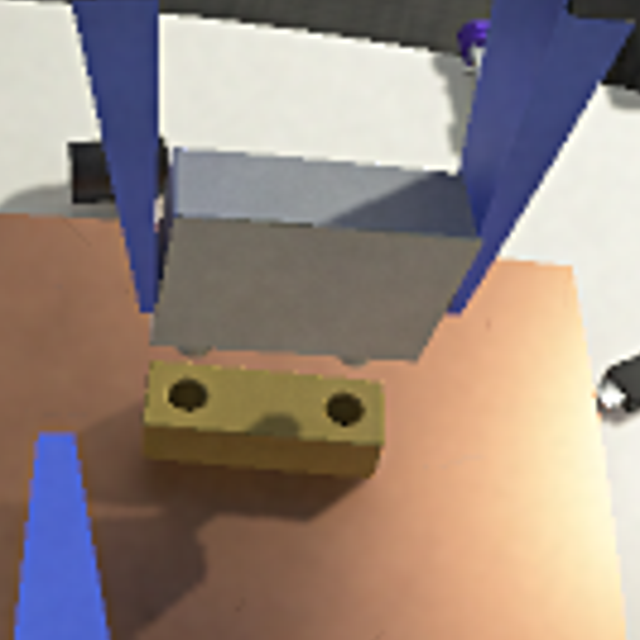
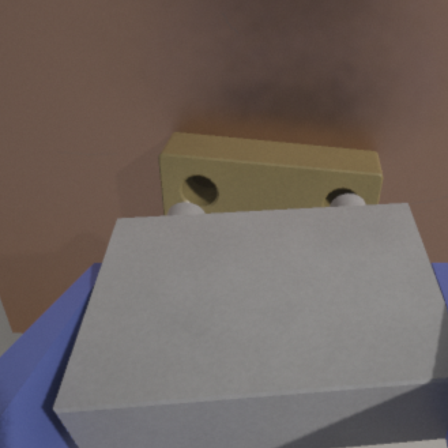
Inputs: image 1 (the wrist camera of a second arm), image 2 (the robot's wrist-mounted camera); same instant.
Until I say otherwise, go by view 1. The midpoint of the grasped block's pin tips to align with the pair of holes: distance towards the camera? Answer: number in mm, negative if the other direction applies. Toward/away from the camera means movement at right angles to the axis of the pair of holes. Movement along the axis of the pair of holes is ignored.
4.1
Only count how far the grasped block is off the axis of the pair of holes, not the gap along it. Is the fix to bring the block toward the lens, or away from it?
Toward the lens, 4.1 mm.
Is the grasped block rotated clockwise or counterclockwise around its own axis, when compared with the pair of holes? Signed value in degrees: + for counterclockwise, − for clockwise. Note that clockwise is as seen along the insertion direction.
6
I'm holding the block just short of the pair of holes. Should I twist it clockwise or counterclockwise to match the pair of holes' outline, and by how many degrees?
Clockwise, 6 degrees.
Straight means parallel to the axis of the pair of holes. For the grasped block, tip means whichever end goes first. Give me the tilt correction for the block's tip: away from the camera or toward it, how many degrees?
Toward the camera, 5°
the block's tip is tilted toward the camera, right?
no
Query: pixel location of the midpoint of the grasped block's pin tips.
x=273, y=348
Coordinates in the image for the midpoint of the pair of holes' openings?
x=265, y=401
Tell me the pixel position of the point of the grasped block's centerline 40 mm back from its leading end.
x=317, y=226
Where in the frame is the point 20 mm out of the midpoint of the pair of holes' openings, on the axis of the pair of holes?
x=275, y=342
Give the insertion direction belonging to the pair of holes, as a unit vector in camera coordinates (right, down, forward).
[0.00, 0.56, 0.83]
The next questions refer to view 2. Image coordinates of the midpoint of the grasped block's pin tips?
x=268, y=211
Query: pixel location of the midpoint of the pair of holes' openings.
x=270, y=198
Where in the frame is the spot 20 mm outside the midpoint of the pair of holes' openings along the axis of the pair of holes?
x=263, y=246
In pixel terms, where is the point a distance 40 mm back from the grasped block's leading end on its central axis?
x=271, y=369
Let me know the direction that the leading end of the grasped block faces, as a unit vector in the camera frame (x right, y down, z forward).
[-0.10, -0.67, 0.73]
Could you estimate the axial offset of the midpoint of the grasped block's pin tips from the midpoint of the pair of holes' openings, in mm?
13.1 mm
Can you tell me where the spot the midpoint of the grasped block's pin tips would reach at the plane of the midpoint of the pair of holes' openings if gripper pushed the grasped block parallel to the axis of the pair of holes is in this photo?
x=272, y=182
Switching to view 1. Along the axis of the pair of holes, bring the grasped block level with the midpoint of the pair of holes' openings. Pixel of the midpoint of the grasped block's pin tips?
x=267, y=386
